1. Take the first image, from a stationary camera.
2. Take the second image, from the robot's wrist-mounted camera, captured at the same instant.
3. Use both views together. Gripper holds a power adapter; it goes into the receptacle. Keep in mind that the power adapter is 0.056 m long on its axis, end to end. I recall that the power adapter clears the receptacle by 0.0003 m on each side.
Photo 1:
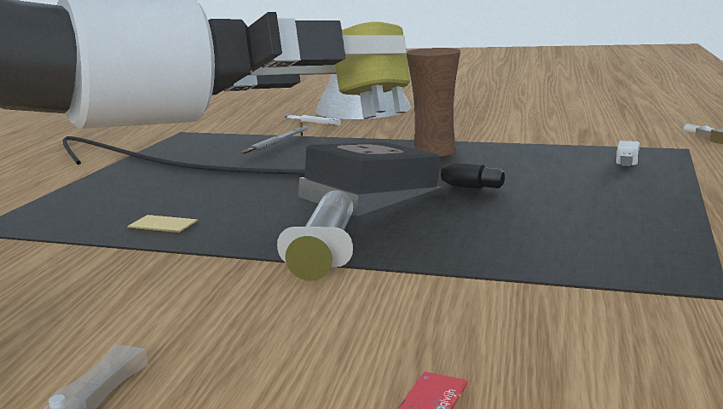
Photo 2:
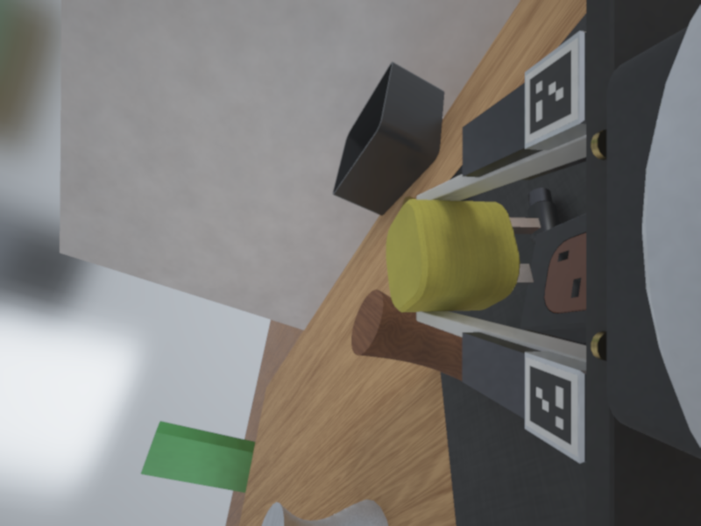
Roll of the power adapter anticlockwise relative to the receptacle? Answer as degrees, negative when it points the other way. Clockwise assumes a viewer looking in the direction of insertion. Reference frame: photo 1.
10.0
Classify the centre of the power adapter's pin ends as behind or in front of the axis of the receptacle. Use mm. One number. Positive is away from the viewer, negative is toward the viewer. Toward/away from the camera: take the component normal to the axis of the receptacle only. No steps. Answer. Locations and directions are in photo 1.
4
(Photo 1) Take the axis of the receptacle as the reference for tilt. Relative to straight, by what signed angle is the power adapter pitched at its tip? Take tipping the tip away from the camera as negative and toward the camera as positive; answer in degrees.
+13.4°
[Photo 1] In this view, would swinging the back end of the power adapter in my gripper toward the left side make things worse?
Yes
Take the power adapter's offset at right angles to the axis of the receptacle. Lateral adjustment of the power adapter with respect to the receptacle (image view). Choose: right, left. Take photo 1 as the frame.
Left
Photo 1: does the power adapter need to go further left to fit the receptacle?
yes
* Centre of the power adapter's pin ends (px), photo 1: (379, 115)
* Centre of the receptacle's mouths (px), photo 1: (370, 149)
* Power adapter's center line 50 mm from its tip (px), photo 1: (368, 39)
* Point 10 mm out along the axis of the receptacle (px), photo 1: (371, 133)
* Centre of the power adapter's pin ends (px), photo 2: (525, 258)
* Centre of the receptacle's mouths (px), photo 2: (578, 271)
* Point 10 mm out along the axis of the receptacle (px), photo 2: (557, 263)
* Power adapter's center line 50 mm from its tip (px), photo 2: (414, 257)
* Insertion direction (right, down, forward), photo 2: [0.94, 0.31, 0.13]
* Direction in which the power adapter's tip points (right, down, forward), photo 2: [0.98, 0.00, 0.21]
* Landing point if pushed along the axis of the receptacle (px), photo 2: (569, 273)
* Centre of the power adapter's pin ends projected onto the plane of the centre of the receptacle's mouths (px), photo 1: (376, 148)
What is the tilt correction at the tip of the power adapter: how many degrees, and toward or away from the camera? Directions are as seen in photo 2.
8.4° toward the camera
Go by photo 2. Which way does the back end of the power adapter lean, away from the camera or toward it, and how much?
Toward the camera, 8.4 degrees.
